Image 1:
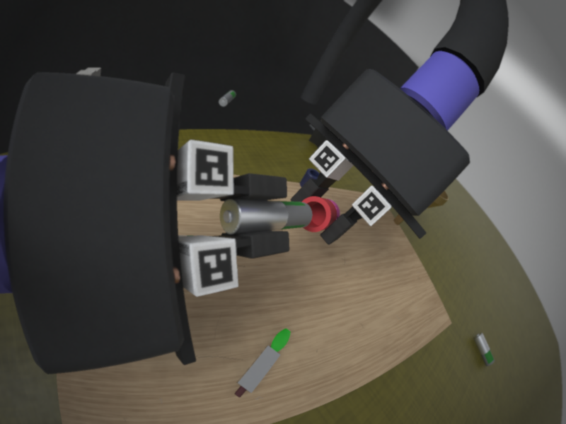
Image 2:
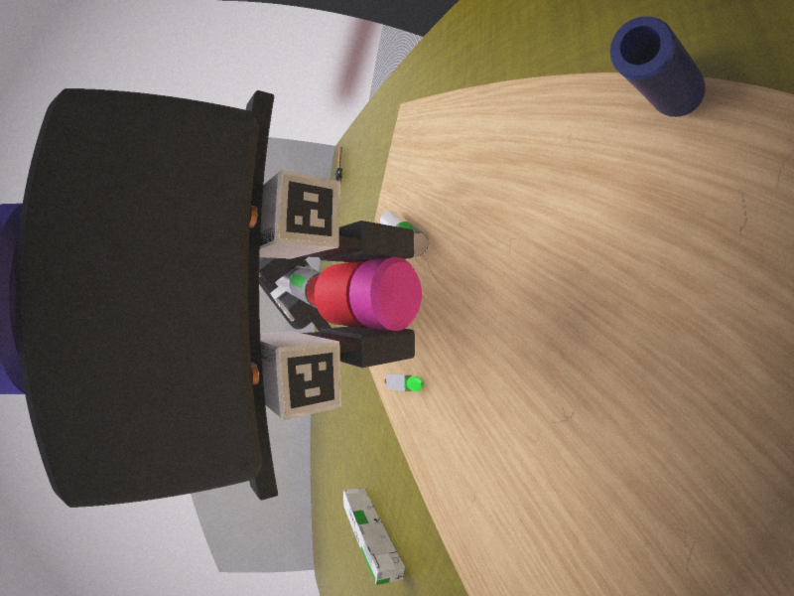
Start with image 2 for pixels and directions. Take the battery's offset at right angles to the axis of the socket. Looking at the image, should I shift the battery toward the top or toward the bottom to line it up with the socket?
Shift it toward the bottom of the image.
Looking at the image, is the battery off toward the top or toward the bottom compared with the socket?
It's off toward the top of the image.
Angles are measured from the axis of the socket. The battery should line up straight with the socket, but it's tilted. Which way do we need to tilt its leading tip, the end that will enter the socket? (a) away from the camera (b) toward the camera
a
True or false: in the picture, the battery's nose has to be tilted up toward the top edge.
True
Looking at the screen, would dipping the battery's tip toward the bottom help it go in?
No
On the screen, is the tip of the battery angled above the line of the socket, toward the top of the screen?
No
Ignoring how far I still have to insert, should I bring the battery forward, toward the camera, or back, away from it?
I should bring it forward.
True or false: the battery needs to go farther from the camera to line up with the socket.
False
